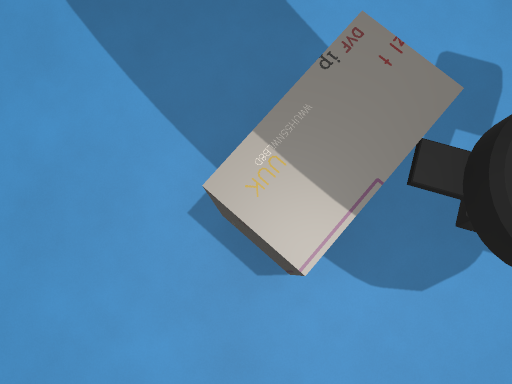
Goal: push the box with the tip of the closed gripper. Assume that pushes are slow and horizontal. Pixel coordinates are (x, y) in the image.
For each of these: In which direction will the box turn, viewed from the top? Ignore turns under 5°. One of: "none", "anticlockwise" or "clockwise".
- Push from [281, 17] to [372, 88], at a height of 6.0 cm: clockwise
